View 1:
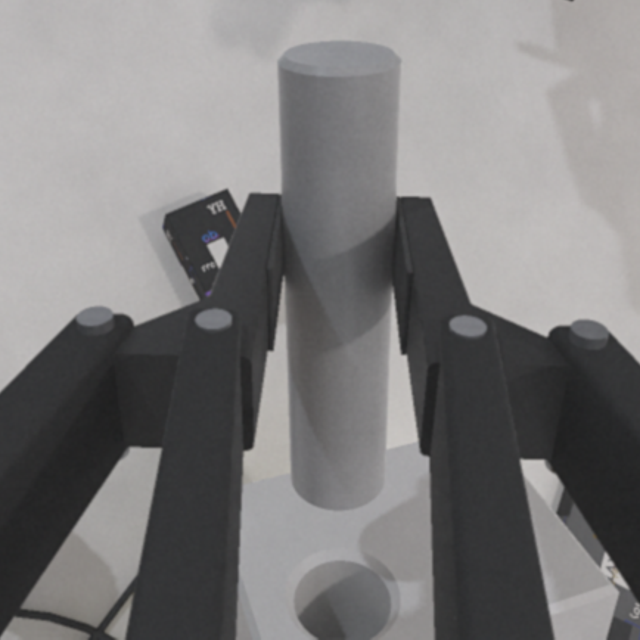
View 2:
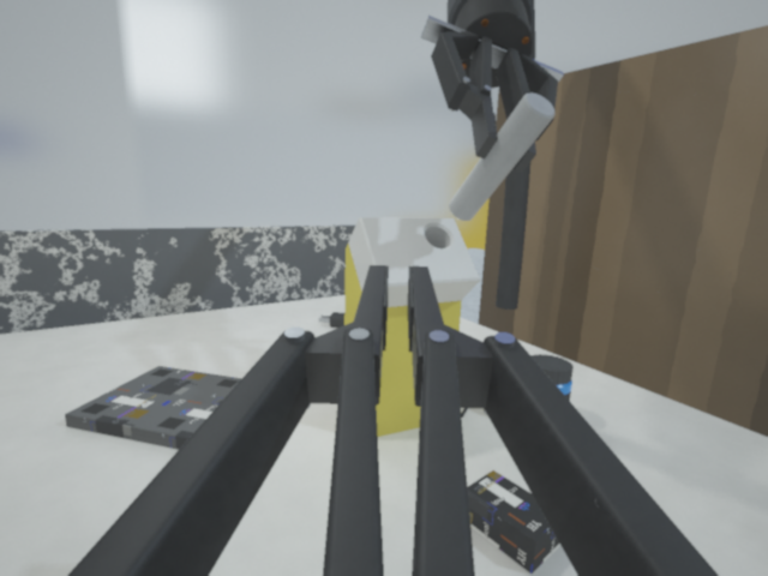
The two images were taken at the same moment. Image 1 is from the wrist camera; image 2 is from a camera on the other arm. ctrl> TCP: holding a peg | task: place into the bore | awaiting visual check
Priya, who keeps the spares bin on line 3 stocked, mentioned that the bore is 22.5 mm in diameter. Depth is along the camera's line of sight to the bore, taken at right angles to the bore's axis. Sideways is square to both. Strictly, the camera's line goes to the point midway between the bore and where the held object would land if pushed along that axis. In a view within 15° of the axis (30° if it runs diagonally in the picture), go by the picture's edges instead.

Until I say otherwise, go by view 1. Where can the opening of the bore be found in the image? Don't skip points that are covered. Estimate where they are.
(342, 594)
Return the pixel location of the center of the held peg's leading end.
(337, 478)
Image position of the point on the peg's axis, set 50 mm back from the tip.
(338, 273)
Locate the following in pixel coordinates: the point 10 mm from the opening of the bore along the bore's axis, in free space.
(344, 564)
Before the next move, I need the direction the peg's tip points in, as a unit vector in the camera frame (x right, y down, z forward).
[0.01, 0.89, 0.45]
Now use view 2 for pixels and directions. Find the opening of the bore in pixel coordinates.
(438, 235)
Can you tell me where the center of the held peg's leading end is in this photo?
(460, 210)
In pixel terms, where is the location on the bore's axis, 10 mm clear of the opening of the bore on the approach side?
(444, 227)
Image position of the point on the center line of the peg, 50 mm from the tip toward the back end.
(499, 159)
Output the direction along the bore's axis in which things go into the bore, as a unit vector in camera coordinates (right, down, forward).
[-0.32, 0.52, 0.79]
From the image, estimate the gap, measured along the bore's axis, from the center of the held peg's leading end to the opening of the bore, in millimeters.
33.0 mm
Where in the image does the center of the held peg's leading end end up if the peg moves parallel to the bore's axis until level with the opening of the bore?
(441, 238)
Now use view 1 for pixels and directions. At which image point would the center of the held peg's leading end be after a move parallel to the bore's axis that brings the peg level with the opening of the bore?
(334, 584)
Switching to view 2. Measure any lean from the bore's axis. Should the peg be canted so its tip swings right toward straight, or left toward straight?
Right
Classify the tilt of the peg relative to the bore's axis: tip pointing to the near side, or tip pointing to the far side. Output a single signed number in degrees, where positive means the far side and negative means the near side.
0
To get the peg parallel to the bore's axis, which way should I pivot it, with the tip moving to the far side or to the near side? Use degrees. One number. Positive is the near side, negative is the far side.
0
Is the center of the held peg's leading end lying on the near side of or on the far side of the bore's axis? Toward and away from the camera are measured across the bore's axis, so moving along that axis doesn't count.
near side
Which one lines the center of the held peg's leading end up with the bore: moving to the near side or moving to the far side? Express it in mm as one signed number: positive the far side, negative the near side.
1.6
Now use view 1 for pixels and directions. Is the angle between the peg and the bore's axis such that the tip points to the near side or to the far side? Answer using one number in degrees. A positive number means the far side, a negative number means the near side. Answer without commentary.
-1
